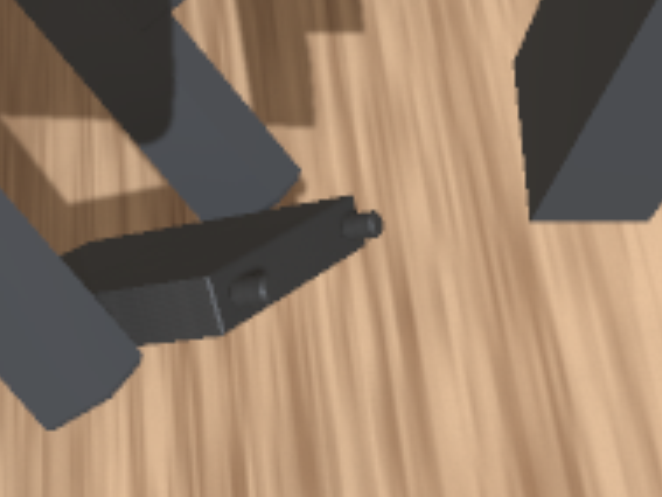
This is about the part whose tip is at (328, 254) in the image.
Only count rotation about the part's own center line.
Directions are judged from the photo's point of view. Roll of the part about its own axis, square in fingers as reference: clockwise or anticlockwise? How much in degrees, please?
15° clockwise

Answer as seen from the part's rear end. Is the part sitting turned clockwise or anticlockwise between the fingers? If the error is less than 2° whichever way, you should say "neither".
Anticlockwise

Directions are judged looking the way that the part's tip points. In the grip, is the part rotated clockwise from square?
No
